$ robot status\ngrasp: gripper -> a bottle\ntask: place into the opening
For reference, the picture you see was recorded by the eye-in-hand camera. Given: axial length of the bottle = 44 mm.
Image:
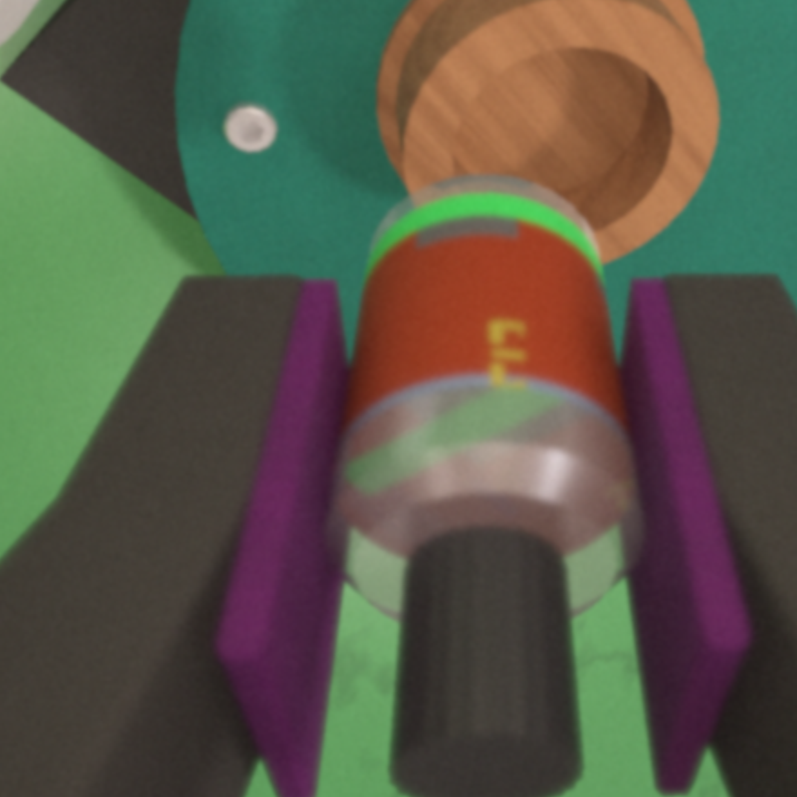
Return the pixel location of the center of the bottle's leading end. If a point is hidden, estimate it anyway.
(484, 258)

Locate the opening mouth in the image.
(564, 152)

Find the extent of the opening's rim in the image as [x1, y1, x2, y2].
[452, 47, 671, 240]

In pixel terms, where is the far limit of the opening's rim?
(586, 235)

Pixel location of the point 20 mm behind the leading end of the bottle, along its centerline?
(485, 426)

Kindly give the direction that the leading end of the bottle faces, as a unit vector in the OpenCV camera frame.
[-0.03, -0.65, 0.76]

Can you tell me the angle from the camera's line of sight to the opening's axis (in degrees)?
35

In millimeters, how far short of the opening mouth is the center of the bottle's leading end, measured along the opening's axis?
14.8 mm

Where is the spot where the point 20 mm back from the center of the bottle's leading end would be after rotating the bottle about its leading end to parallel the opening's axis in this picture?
(524, 425)

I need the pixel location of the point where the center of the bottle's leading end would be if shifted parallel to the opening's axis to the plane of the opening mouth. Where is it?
(463, 169)

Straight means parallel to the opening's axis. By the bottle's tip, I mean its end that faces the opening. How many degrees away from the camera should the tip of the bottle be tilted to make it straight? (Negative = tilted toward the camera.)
-3°

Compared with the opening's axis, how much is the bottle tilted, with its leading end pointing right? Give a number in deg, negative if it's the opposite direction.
+8

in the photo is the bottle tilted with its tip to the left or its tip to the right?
right
